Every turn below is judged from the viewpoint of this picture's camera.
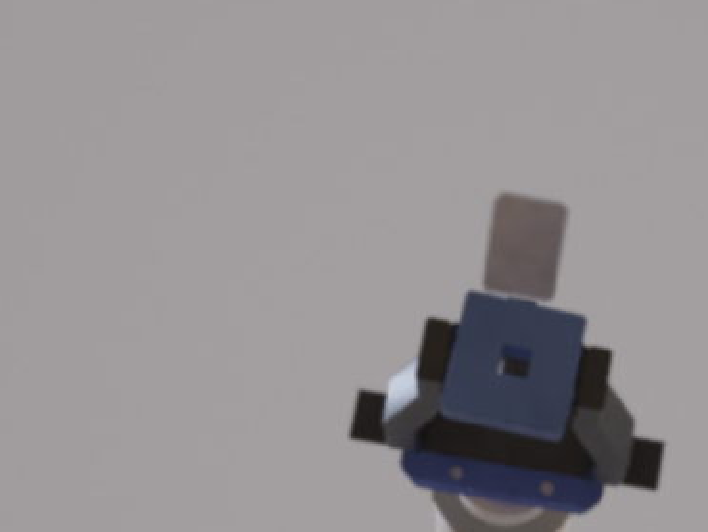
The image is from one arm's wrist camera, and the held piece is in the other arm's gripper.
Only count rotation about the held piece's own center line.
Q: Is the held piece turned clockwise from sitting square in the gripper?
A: Yes
